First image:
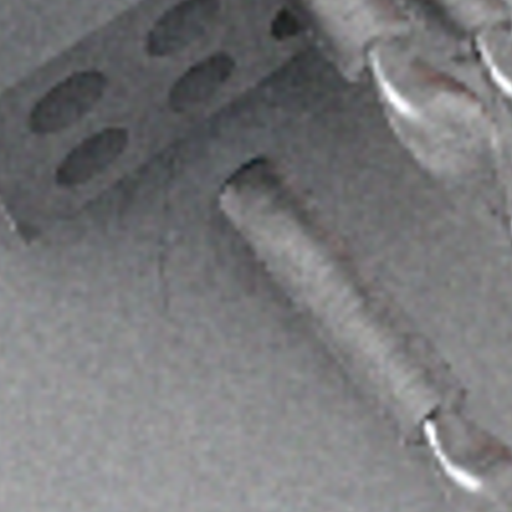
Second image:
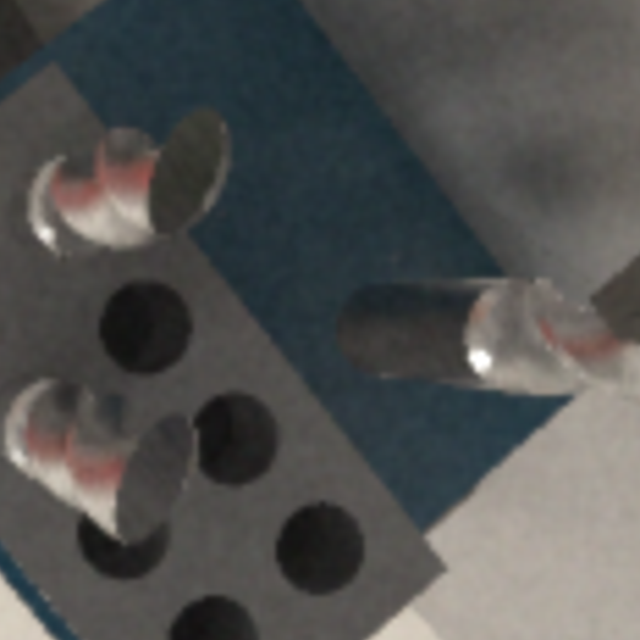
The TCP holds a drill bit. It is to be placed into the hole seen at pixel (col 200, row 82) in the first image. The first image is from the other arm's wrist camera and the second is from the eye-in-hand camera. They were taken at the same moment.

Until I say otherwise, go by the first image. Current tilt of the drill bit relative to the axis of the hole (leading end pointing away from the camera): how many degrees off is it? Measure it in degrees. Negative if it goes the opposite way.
-0.5

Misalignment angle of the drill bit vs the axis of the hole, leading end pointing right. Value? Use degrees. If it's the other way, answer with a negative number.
0.4

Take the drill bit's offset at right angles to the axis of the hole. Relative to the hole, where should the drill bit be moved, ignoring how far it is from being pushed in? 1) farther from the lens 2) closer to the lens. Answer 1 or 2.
2
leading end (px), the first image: (247, 176)
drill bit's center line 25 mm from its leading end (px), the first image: (345, 301)
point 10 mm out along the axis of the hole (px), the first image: (240, 132)
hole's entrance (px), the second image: (234, 439)
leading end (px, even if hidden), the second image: (377, 329)
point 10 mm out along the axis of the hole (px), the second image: (252, 445)
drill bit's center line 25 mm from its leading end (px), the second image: (447, 332)
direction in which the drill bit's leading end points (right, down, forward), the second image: [-0.24, 0.00, 0.97]
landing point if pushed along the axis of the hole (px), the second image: (360, 328)
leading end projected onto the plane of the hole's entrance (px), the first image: (219, 142)
